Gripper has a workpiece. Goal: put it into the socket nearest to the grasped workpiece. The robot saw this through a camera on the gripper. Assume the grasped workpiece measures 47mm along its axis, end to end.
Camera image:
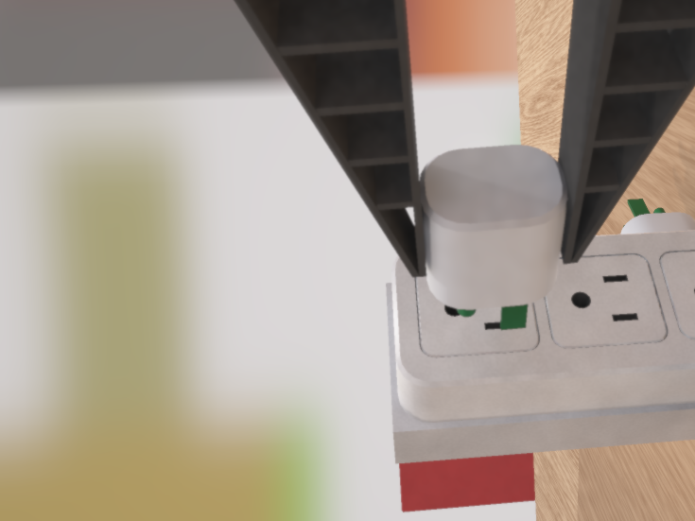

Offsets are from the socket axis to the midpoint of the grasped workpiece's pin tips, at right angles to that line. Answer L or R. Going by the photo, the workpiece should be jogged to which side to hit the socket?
L
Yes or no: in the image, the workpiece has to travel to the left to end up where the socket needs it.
Yes
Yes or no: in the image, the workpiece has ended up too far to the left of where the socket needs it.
No
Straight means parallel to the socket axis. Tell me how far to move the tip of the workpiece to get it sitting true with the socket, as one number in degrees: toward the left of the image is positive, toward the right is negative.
2.9°
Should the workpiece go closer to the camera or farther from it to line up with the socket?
Farther
